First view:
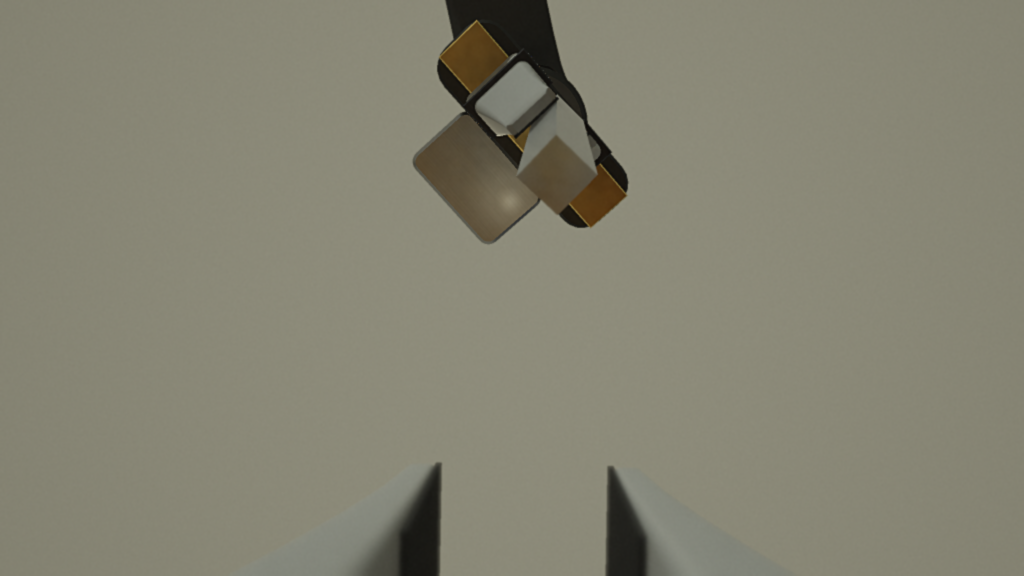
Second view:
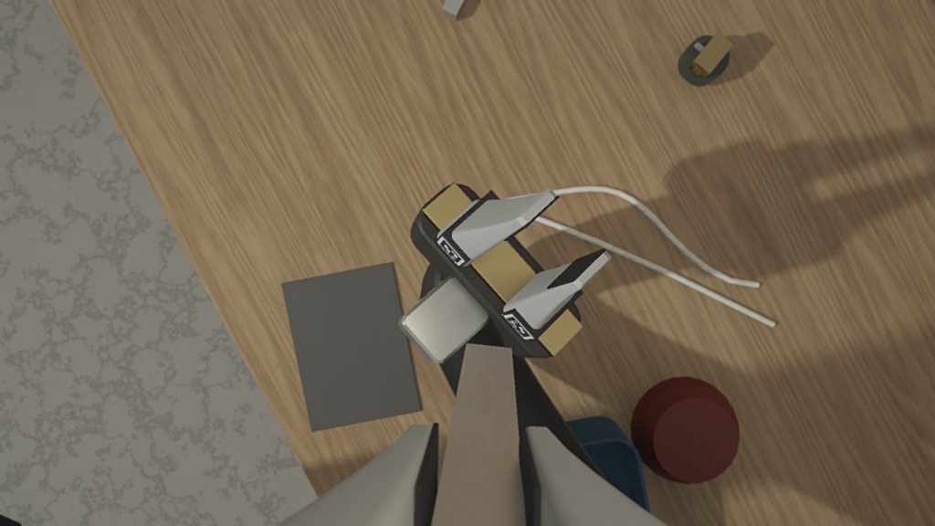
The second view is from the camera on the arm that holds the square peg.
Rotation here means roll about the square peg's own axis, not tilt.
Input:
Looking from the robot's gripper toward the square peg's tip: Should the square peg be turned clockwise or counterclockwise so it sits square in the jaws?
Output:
counterclockwise

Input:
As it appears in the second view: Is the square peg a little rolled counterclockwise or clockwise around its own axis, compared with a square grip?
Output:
clockwise

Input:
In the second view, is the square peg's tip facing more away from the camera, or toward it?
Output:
away
